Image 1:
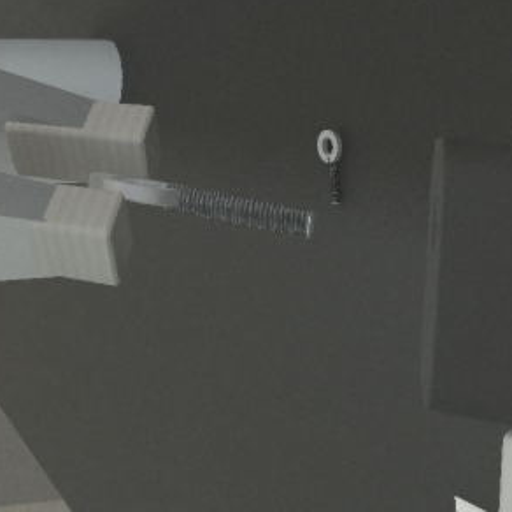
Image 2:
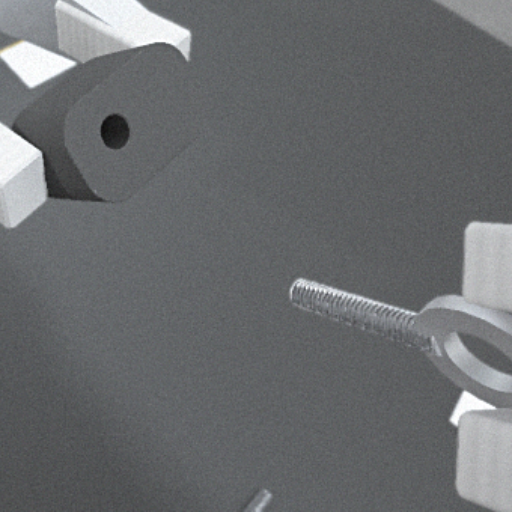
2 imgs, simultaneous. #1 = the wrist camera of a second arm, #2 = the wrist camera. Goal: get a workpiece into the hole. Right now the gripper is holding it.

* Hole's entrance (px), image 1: [434, 222]
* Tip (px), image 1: [311, 224]
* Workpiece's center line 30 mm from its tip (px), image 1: [105, 182]
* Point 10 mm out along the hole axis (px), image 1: [323, 208]
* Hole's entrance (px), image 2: [116, 132]
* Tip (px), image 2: [299, 292]
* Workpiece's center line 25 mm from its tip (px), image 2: [487, 354]
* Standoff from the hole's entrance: 13 mm
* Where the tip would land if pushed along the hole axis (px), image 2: [232, 279]
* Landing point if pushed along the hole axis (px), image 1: [417, 238]
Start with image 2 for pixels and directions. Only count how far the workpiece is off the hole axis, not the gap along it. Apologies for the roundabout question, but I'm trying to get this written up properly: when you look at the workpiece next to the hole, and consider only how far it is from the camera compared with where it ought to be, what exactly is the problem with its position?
It's too far from the camera
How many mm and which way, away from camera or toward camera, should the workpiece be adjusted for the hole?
23 mm toward the camera.
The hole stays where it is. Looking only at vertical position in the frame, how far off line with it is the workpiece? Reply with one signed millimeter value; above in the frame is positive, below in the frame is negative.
-20 mm
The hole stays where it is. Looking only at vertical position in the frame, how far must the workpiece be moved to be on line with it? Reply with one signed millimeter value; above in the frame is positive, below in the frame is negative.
+20 mm
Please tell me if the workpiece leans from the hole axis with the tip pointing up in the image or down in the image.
Up
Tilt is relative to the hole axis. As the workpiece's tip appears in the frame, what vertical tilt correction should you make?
Tip tilted down
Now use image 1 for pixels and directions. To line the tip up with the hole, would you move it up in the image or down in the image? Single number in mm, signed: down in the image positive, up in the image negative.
-2
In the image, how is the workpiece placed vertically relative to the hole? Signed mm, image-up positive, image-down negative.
-2 mm
